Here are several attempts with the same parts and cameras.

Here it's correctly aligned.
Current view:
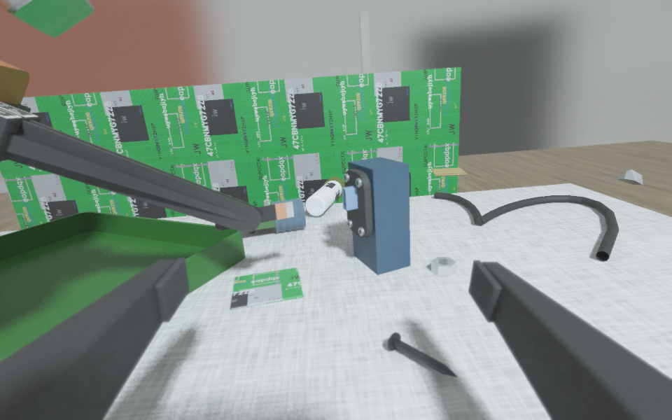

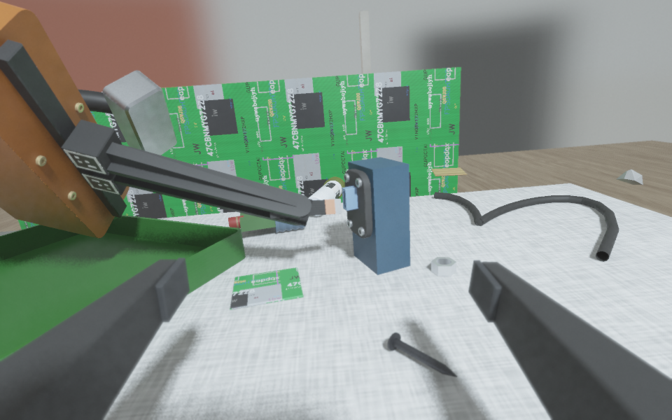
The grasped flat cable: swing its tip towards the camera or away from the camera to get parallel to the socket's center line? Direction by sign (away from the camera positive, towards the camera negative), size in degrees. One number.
0
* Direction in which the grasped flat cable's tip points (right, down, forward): [0.93, -0.06, 0.36]

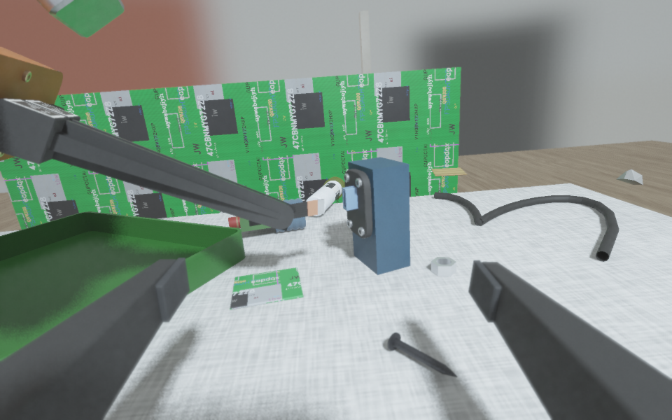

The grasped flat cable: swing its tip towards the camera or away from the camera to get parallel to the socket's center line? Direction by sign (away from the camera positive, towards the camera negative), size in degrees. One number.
-1
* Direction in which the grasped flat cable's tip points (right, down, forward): [0.91, -0.16, 0.38]

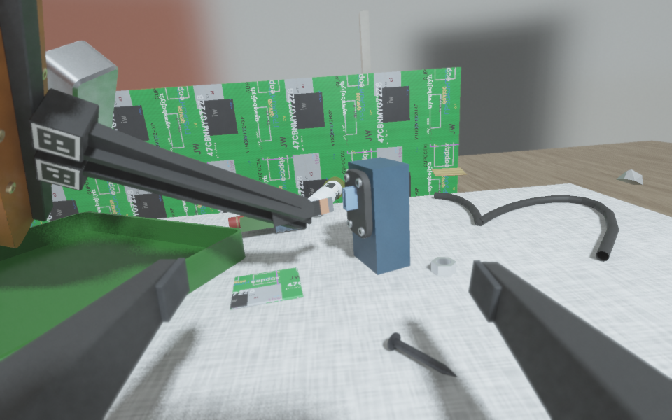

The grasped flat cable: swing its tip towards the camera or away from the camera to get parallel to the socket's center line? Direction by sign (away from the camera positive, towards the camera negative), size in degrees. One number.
-21
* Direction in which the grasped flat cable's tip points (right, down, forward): [0.72, -0.20, 0.67]

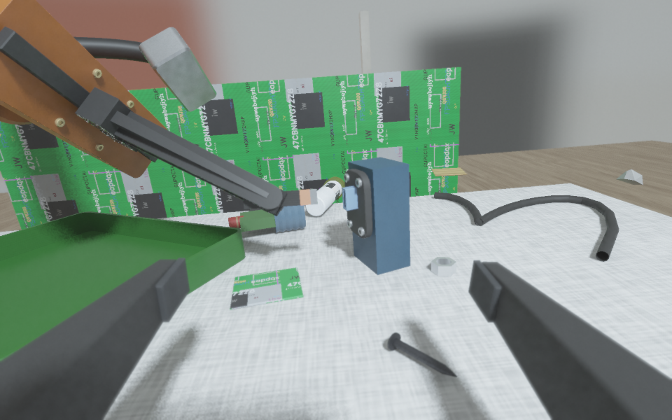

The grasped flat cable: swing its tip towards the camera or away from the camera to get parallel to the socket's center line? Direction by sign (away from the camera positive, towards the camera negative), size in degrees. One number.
20
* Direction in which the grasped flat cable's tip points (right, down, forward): [1.00, -0.07, 0.03]
